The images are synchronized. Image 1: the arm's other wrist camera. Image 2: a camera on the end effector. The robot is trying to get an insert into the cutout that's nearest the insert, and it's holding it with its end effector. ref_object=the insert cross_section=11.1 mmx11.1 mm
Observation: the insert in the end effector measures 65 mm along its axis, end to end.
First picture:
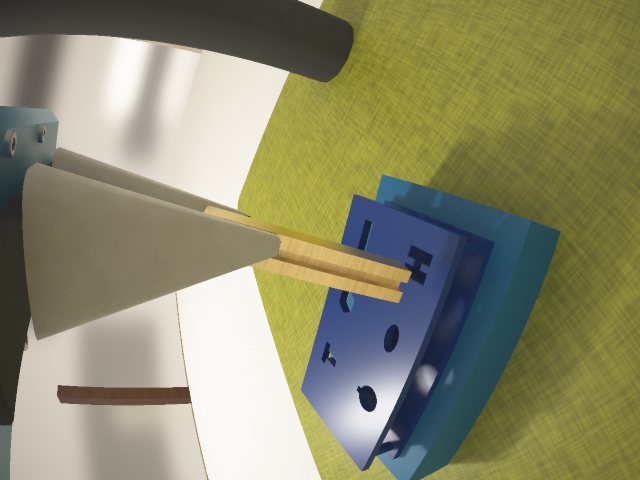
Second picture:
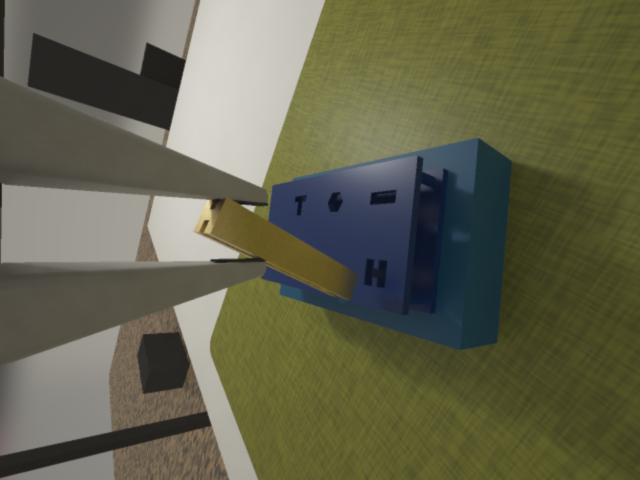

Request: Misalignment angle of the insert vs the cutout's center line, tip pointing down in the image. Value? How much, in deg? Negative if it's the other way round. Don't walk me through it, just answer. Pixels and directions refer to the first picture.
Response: 11

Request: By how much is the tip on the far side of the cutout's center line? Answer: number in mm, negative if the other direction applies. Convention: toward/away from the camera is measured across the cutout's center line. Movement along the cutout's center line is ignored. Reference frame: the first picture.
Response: -4.3

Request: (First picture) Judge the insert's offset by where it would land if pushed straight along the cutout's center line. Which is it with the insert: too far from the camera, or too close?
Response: Too close to the camera, 4.3 mm.

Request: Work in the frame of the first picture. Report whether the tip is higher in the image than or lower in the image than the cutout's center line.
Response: lower

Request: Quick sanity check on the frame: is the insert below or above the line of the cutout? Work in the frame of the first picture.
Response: Below

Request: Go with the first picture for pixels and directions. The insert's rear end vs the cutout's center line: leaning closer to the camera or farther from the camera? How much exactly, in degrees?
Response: farther, 14°

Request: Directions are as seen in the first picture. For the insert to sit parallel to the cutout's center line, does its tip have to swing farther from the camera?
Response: yes
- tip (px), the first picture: [398, 281]
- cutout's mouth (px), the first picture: [416, 264]
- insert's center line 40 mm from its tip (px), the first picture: [282, 250]
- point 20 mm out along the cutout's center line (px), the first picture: [376, 262]
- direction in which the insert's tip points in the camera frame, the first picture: [0.92, 0.27, 0.28]
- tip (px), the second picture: [344, 285]
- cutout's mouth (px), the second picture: [375, 273]
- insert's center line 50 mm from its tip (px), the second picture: [250, 236]
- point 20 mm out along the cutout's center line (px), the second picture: [341, 270]
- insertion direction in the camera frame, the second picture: [0.77, 0.12, 0.62]
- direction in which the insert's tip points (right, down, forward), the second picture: [0.64, 0.40, 0.66]
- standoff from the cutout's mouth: 13.7 mm
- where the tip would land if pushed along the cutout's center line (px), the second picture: [366, 286]
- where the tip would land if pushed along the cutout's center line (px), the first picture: [424, 281]

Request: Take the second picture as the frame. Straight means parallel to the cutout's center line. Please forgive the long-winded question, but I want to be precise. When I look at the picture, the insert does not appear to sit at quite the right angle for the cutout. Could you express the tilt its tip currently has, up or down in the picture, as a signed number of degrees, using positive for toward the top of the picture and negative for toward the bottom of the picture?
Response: -16°

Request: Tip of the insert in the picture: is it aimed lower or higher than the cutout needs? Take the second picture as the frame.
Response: lower

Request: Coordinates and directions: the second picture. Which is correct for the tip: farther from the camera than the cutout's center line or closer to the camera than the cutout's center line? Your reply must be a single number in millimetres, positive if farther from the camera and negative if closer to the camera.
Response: 4.4
